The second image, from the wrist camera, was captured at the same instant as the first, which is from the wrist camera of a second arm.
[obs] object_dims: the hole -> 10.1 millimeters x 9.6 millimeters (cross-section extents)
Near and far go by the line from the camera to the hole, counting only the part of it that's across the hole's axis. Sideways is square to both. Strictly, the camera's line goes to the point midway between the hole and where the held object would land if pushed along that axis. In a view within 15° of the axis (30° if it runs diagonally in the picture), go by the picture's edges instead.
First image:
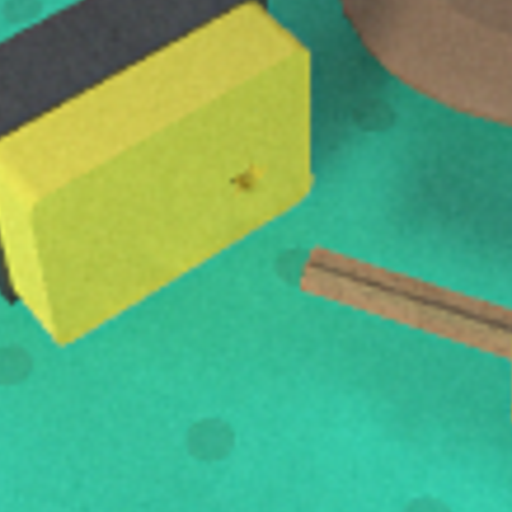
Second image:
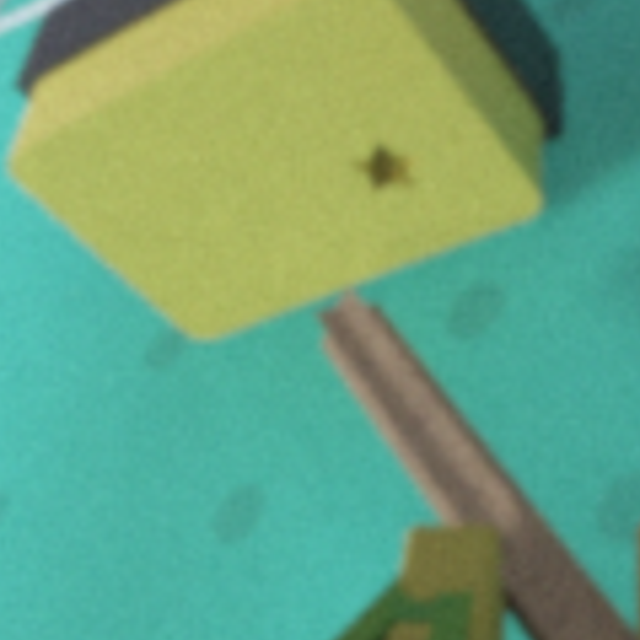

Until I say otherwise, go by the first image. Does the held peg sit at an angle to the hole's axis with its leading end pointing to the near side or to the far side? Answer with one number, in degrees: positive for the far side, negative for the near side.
-16
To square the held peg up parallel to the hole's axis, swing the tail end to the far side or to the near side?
Near side
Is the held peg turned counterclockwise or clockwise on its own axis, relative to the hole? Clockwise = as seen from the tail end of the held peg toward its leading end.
Clockwise
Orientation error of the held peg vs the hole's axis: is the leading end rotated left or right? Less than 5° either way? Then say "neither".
Left
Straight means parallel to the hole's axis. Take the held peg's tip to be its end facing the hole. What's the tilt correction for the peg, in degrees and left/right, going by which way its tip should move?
28° right
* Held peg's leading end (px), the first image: (306, 268)
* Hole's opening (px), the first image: (248, 179)
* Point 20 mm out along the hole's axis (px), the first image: (310, 243)
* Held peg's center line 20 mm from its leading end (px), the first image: (406, 300)
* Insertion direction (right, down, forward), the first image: [-0.59, -0.62, 0.51]
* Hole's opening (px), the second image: (387, 169)
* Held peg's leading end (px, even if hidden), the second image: (344, 316)
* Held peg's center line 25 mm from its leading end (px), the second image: (429, 433)
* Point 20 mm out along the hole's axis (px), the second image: (375, 280)
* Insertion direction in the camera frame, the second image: [-0.02, -0.81, 0.59]
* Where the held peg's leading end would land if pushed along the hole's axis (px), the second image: (360, 179)
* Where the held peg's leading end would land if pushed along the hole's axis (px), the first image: (231, 189)
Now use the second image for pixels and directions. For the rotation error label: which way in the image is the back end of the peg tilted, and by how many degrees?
Right, 26°
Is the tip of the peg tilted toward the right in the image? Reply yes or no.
no
